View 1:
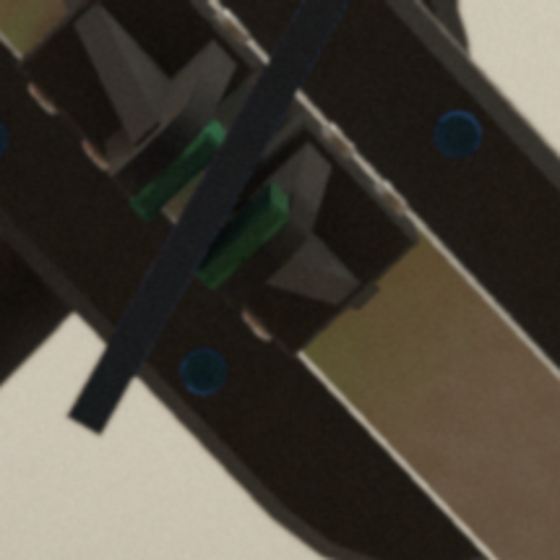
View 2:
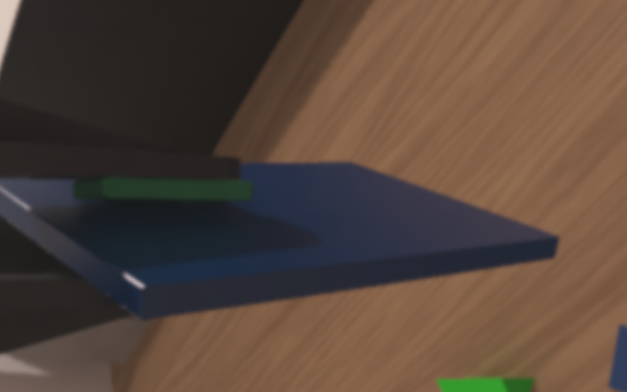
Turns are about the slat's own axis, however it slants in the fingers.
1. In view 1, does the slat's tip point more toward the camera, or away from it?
toward
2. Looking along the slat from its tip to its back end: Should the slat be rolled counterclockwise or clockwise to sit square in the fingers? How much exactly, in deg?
clockwise, 17°
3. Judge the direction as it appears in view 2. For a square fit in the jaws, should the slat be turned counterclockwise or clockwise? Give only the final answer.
counterclockwise
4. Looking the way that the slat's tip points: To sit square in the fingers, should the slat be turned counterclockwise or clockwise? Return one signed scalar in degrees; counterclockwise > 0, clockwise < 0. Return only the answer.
+17
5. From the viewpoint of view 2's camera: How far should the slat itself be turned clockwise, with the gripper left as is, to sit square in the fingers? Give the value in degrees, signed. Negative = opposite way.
-17
